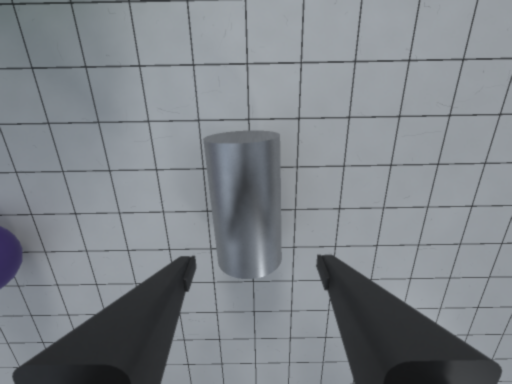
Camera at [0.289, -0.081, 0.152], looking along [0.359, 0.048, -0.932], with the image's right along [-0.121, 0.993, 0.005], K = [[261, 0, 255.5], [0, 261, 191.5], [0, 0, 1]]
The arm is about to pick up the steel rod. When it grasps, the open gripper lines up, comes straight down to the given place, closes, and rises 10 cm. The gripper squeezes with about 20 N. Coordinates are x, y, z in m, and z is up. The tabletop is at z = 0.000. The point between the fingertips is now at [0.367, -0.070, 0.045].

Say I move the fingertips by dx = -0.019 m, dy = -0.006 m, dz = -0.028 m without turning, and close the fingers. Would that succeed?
Yes

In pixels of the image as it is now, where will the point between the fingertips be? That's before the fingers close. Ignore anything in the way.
[250, 201]
